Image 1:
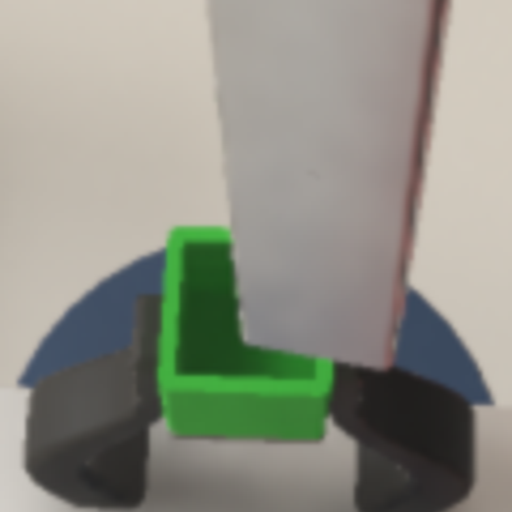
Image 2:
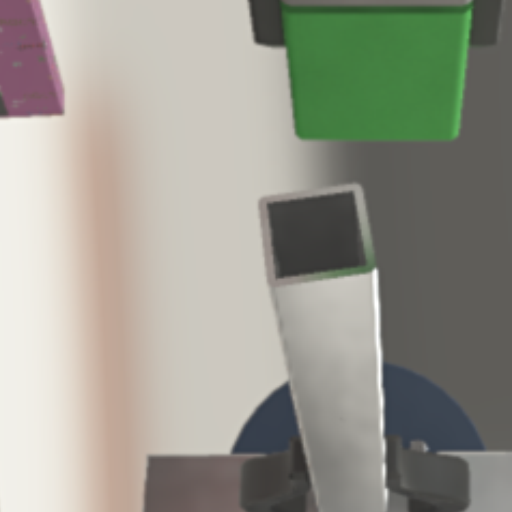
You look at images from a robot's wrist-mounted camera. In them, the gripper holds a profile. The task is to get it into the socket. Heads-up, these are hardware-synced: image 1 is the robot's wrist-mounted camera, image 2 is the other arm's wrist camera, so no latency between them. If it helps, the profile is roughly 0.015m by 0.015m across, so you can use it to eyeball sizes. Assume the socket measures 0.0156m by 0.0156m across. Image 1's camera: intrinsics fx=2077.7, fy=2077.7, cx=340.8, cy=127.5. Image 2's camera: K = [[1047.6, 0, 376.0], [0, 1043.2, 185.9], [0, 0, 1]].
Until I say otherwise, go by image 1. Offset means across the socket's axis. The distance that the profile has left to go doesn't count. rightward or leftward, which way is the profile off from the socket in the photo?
rightward
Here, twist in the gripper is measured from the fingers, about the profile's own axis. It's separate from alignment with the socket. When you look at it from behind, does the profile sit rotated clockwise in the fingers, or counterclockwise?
clockwise
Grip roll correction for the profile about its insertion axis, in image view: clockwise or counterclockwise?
counterclockwise
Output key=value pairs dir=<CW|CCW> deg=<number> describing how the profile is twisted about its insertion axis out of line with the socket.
dir=CW deg=8.9
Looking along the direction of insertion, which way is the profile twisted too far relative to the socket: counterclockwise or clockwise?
clockwise
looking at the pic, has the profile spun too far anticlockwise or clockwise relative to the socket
clockwise
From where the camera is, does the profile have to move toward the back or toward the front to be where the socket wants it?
back
